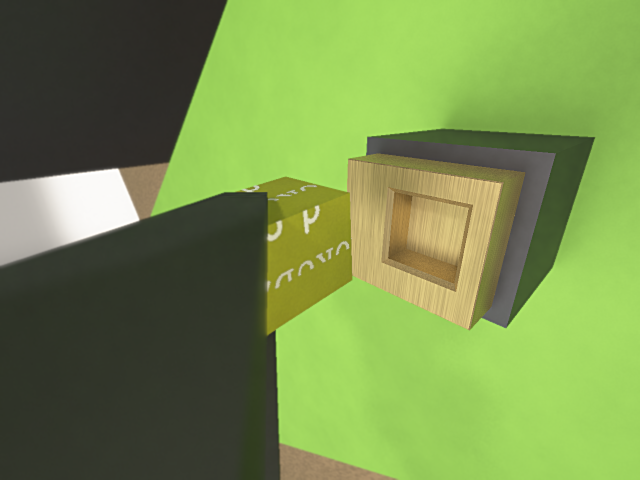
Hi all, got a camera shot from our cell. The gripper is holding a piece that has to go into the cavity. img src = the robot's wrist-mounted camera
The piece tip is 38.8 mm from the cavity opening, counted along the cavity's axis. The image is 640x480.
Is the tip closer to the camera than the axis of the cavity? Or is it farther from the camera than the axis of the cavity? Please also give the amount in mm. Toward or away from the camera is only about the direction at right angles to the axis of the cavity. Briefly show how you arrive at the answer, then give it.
Tip at [319, 226], cavity at [420, 237]
Gap along the axis ≈ 38.8 mm
Pushed straight in, it lands at [387, 202]
Its miss has a component of 16.1 px farther from the camera
Scale that way ≈ 2.13 px/mm
Offset = 16.1 / 2.13 = 7.6 mm
Final answer: 7.6 mm farther
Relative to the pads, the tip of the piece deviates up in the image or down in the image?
up
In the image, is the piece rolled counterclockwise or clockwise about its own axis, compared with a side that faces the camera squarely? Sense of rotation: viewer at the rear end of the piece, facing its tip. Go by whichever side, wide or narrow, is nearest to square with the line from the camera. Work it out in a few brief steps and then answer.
Across its tip, its midline runs from [315, 184] to [321, 262]
Square to the camera, that would run from [301, 187] to [336, 264]
So it's rolled about 31° clockwise
Final answer: clockwise
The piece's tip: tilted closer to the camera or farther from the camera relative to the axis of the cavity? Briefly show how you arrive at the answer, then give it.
If it were straight, the piece would be seen about 50° from end-on
It's seen about 53° from end-on
Its rear end leans 53 - 50 = 3° farther from the camera, so its tip points closer to the camera
Final answer: closer
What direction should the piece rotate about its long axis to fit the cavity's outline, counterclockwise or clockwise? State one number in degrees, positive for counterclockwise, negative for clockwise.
0
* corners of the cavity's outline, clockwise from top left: [391, 192], [466, 209], [451, 285], [385, 259]
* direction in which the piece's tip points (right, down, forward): [0.73, -0.36, 0.59]
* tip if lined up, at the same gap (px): [355, 271]
